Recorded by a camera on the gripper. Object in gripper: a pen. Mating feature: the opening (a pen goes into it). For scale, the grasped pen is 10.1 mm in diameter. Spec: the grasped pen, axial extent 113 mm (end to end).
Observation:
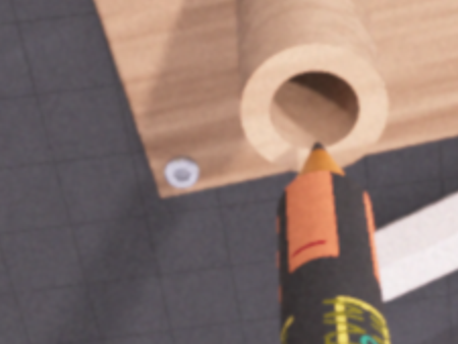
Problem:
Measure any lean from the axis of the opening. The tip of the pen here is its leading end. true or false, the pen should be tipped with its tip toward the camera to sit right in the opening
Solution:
true
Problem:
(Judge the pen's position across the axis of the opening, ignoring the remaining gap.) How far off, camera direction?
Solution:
0.7 mm too close to the camera.
